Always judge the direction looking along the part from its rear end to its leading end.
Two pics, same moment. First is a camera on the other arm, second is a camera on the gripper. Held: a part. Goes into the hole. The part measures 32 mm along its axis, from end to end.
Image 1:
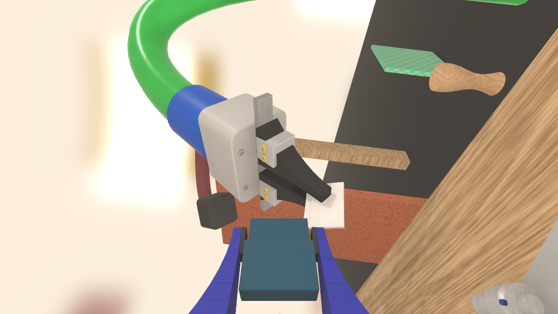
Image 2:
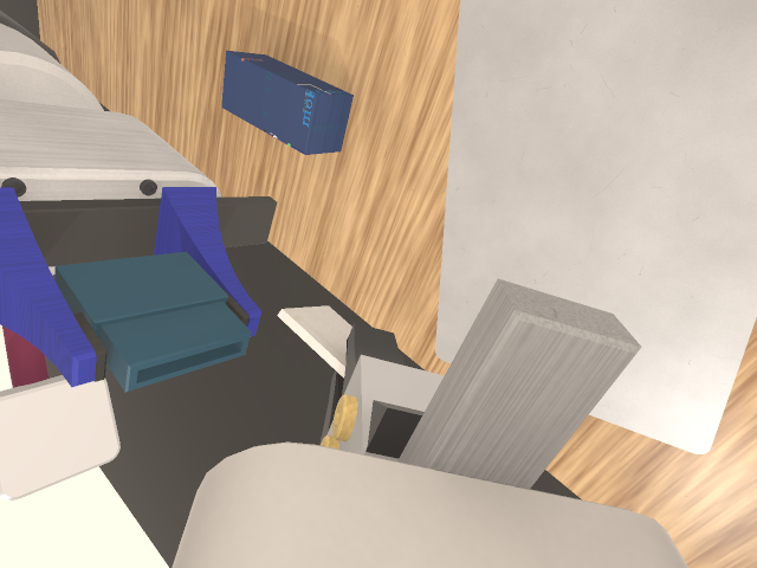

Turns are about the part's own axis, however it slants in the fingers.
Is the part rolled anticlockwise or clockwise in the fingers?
Clockwise
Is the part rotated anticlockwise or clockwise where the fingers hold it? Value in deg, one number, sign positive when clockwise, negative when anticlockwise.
+19
